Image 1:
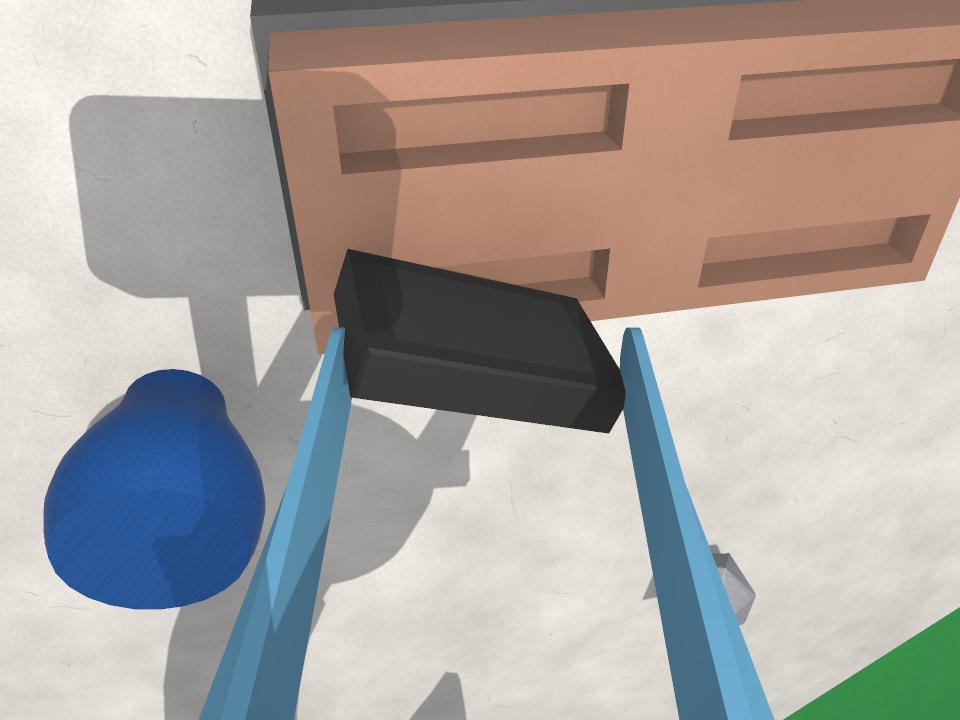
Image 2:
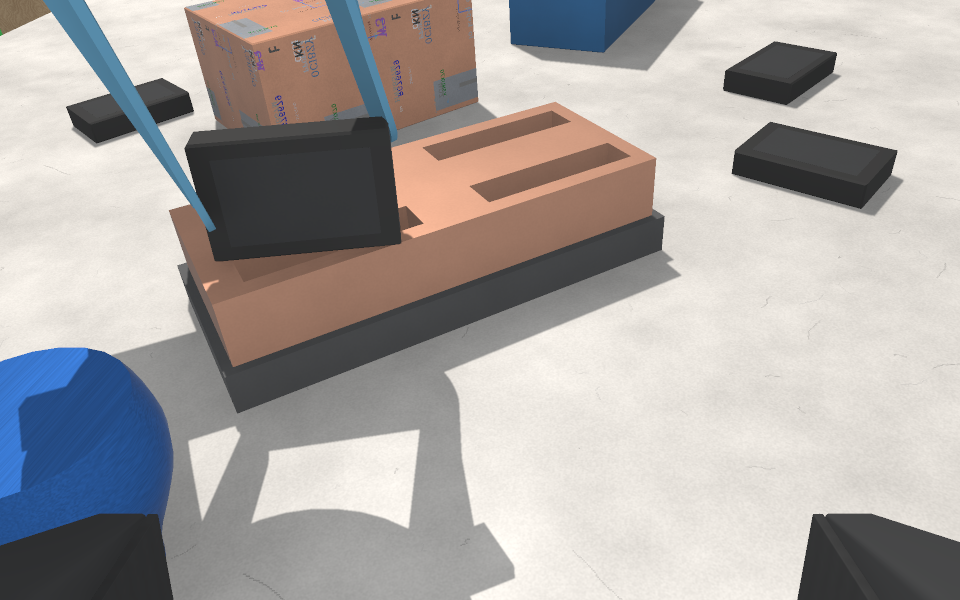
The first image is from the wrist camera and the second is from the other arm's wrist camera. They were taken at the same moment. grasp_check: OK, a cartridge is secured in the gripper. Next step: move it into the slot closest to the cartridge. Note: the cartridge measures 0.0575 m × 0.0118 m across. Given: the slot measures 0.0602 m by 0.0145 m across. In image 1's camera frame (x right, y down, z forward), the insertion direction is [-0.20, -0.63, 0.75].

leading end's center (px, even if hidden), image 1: (459, 294)
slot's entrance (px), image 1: (485, 287)
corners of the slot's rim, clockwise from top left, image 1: (354, 276), (610, 248), (604, 298), (361, 327)
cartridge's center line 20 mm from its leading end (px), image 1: (479, 343)
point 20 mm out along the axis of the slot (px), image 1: (503, 338)
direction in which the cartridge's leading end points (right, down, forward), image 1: [-0.23, -0.60, 0.77]
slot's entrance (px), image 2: (330, 241)
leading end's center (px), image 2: (310, 245)
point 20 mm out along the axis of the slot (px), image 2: (318, 186)
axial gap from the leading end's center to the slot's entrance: 1.1 mm
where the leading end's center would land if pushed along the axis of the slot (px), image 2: (311, 247)
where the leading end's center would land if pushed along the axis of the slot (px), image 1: (459, 291)
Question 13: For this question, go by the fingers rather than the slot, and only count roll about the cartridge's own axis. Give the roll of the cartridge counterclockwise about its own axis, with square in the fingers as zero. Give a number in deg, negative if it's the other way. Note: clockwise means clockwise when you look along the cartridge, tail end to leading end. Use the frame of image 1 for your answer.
-21
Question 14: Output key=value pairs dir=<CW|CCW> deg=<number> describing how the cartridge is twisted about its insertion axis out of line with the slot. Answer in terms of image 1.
dir=CW deg=22
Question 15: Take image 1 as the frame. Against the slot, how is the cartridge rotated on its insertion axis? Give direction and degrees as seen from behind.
Clockwise 22°
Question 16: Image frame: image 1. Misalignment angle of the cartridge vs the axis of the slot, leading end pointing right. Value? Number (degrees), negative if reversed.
-3
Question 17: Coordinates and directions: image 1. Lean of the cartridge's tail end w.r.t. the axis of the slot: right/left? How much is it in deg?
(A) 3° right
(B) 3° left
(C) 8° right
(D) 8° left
A
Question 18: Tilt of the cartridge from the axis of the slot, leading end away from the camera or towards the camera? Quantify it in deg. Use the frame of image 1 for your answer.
1° away
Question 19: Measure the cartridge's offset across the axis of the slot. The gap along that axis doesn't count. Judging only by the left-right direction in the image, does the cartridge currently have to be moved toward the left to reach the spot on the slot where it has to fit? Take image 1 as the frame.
No
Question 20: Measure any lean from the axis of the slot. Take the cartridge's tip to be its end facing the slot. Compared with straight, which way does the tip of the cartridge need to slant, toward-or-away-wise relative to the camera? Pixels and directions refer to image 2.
Away from the camera
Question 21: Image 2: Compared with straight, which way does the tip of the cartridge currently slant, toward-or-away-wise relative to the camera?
Toward the camera
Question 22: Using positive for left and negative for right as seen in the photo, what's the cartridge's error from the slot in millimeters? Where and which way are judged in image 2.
+6.2 mm
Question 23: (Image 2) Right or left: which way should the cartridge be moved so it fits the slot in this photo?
right
